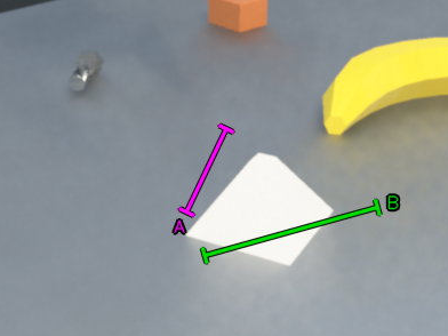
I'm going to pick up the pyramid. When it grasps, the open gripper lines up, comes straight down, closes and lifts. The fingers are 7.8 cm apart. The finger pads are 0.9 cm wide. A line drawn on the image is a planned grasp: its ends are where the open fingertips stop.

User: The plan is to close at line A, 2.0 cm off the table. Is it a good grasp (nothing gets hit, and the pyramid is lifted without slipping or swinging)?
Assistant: No.
